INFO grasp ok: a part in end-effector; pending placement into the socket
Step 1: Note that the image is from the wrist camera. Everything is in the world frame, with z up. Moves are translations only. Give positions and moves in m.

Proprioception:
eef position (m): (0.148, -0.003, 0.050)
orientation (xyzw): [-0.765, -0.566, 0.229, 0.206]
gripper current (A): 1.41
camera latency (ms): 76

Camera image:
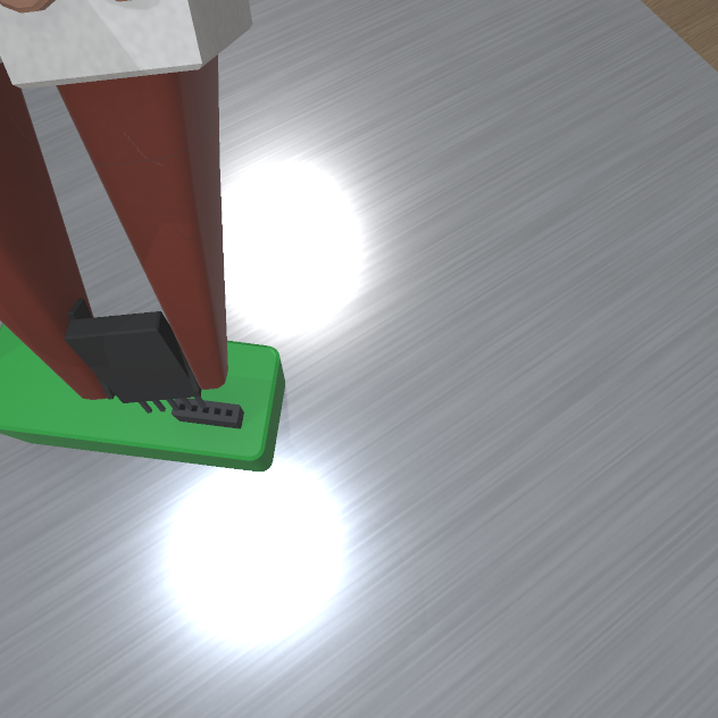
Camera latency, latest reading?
76 ms

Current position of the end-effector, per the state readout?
(0.148, -0.003, 0.050)

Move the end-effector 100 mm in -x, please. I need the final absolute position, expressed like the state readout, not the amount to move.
(0.048, -0.003, 0.050)
